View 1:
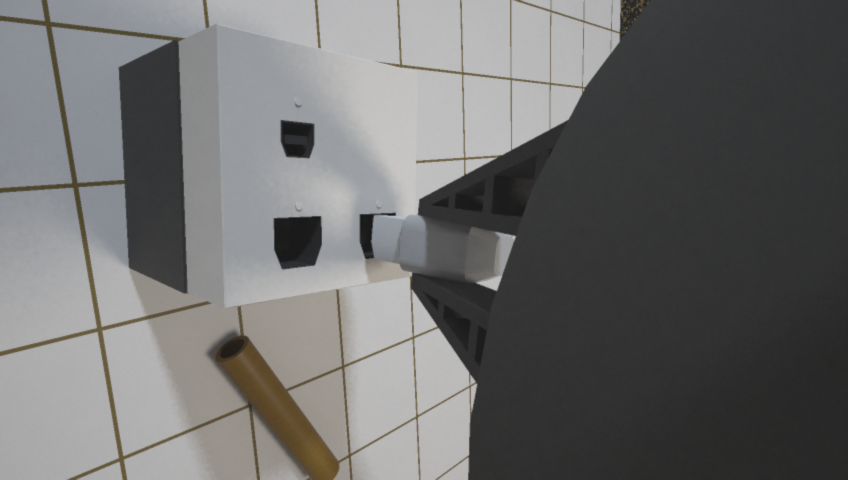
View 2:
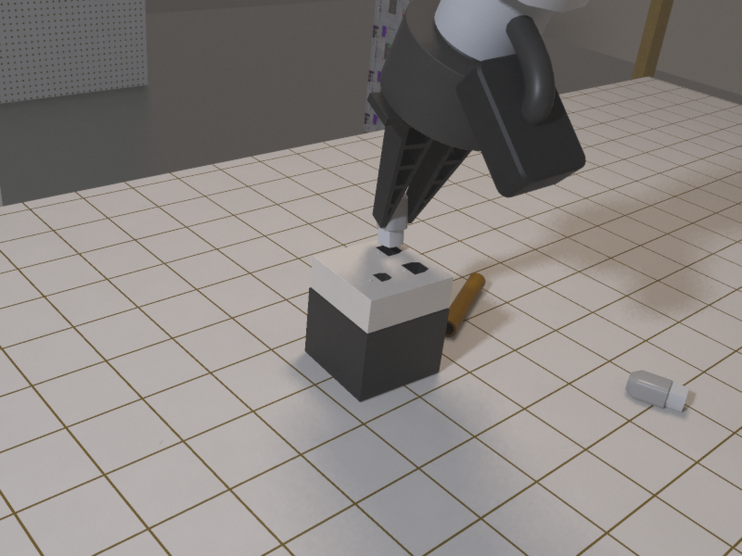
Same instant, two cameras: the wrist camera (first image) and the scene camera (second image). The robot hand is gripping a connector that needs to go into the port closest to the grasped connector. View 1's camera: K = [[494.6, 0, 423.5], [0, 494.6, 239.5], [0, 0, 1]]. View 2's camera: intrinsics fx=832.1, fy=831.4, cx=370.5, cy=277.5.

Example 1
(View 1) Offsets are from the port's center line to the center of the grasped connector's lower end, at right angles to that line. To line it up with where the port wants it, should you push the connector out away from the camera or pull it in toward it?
Push out
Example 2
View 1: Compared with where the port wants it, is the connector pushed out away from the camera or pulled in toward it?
Pulled in
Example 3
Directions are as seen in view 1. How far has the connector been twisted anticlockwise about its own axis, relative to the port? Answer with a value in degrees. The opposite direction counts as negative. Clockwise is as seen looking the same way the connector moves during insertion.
-4
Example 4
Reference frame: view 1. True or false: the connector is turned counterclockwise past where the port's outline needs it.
False
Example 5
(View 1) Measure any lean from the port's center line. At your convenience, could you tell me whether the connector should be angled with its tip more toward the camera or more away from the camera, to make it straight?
Away
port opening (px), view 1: [378, 235]
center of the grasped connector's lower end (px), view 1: [385, 237]
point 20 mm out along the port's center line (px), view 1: [426, 242]
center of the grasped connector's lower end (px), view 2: [391, 244]
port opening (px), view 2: [389, 249]
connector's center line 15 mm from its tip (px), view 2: [392, 221]
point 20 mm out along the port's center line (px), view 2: [393, 221]
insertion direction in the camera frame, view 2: [-0.10, 0.87, 0.48]
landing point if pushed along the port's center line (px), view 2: [390, 250]
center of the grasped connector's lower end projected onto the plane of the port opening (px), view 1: [375, 235]
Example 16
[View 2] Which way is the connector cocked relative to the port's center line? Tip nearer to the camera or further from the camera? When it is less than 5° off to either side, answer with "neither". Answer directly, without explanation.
nearer
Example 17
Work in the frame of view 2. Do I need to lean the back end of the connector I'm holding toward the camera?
Yes.
